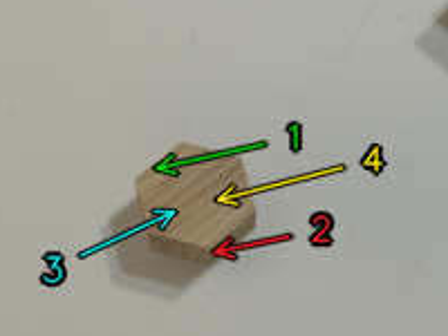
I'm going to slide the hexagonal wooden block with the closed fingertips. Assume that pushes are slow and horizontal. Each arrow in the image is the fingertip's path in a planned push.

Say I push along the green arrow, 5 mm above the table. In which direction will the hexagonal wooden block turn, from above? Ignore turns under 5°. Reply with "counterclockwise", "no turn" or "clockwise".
counterclockwise
